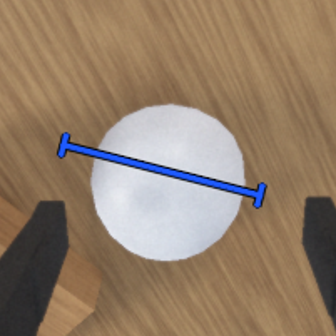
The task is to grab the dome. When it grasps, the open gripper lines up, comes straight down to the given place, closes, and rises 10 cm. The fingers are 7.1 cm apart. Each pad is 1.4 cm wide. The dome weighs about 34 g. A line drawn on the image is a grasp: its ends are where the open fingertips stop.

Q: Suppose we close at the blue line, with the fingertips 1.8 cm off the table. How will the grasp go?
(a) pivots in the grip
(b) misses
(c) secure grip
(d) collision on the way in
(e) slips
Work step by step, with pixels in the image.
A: Open fingertips: (63, 145) and (259, 195)
Way in: clear.
The fingers overlap it by 1.1 cm from their tips.
They meet a corner or a slope.
That's too steep for friction to hold.
Answer: e
